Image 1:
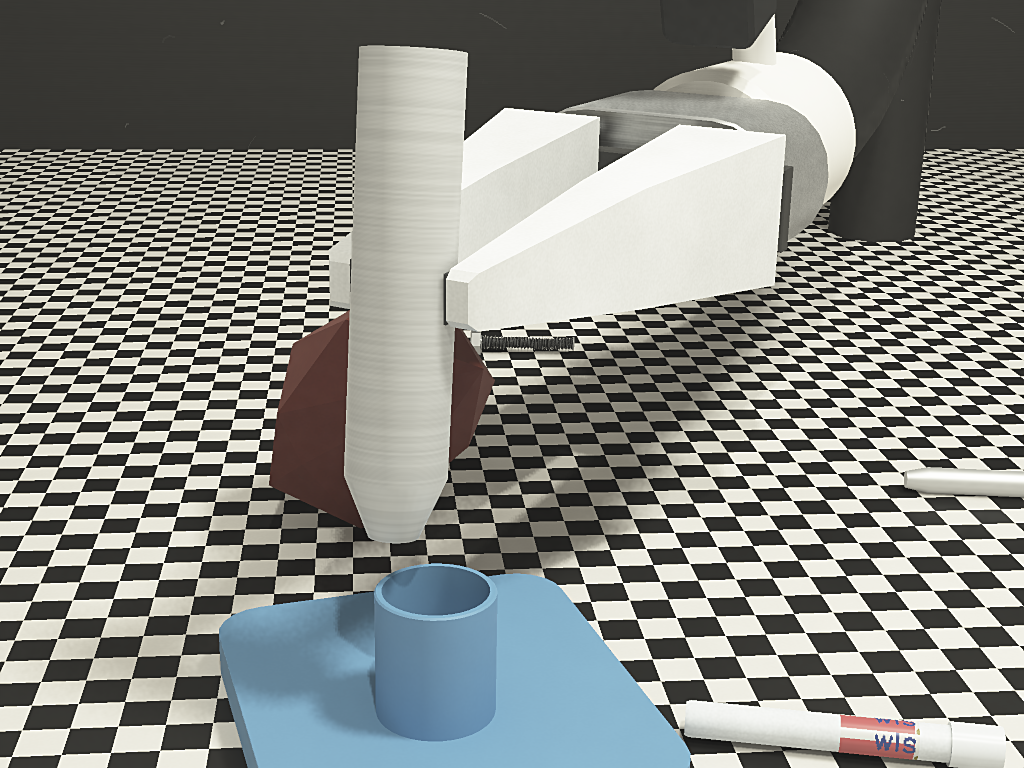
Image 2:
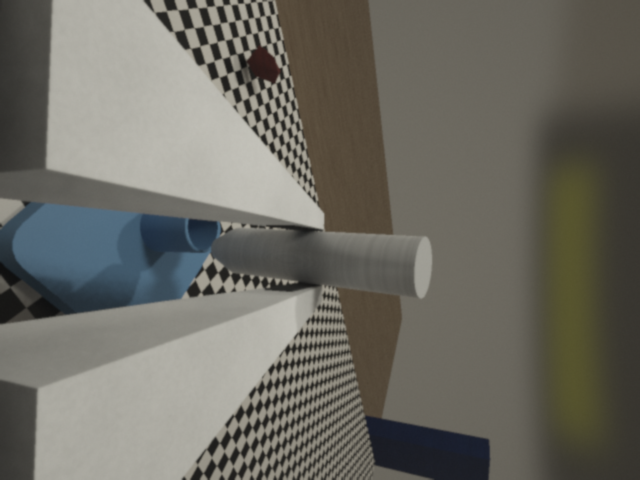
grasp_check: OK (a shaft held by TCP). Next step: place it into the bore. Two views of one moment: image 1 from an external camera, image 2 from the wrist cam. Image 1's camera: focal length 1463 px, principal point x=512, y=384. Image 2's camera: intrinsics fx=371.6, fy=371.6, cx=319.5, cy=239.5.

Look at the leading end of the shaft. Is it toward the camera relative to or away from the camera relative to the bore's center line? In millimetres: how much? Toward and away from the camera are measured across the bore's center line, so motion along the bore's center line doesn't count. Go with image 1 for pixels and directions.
Away, 5.8 mm

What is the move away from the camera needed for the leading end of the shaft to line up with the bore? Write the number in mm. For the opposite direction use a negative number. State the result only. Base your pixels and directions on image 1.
-5.8
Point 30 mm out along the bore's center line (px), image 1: x=435, y=461

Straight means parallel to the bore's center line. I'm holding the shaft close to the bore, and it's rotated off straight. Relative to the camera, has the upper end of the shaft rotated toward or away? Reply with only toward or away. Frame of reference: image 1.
away
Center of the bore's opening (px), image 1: x=435, y=589
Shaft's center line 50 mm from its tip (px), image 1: x=402, y=308
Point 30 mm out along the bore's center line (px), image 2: x=253, y=227
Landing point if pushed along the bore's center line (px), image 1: x=393, y=578
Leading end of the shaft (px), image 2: x=219, y=248
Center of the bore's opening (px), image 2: x=203, y=227

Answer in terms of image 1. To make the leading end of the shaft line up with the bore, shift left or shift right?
Right

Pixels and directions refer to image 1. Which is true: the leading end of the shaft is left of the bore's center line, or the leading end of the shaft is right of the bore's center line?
Left
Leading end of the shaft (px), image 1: x=393, y=536
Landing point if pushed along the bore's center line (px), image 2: x=202, y=248

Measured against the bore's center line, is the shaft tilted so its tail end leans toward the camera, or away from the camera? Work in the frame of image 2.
Toward

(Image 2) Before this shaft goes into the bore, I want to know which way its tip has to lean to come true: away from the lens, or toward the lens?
Toward the lens
